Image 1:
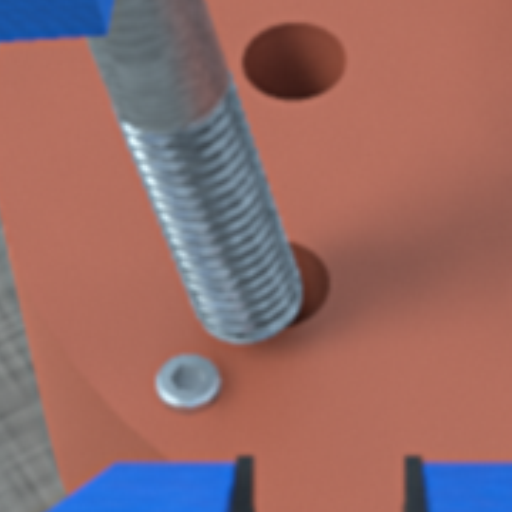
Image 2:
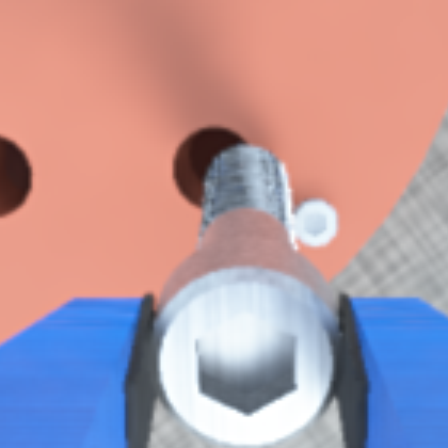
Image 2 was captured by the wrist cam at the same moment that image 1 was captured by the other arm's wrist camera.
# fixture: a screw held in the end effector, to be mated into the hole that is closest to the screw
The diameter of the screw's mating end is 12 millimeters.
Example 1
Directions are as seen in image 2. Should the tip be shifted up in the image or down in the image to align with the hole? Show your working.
Tip at (246,184), hole at (214,169)
Gap along the axis ≈ 2.8 mm
Pushed straight in, it lands at (246,183)
Its miss has a component of 13.9 px down in the image
Scale that way ≈ 6.93 px/mm
Offset = 13.9 / 6.93 = 2.0 mm
Answer: up

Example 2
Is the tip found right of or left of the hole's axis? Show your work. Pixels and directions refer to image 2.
Tip at (246,184), hole at (214,169)
Gap along the axis ≈ 2.8 mm
Pushed straight in, it lands at (246,183)
Its miss has a component of 32.2 px right
Scale that way ≈ 6.89 px/mm
Offset = 32.2 / 6.89 = 4.7 mm
Answer: right

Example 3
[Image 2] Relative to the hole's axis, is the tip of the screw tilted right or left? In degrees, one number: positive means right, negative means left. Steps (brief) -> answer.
Tip at (246,184)
50 mm back along its center line: (246,296)
If it were straight, that would be at (237,219)
The difference has a component of 8.3 px right
At about 9.34 px/mm, that's 8.3 / 9.34 = 0.9 mm
Its tail end leans asin(0.9 / 50) = 1° that way, so its tip points left
Answer: -1

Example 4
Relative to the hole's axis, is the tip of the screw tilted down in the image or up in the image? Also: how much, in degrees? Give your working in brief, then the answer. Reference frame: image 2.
Tip at (246,184)
50 mm back along its center line: (246,296)
If it were straight, that would be at (237,219)
The difference has a component of 78.3 px down in the image
At about 9.28 px/mm, that's 78.3 / 9.28 = 8.4 mm
Its tail end leans asin(8.4 / 50) = 10° that way, so its tip points up in the image
Answer: 10° up
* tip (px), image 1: (250,301)
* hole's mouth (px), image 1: (274,284)
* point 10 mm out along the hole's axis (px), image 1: (270,226)
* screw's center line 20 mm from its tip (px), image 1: (206,184)
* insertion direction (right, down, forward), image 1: [0.02, 0.52, 0.85]
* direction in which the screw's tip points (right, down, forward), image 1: [0.19, 0.51, 0.84]
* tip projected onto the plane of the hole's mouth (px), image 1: (251,317)

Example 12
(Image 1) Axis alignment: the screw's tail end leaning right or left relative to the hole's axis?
left

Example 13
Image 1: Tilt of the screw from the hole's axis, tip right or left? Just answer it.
right
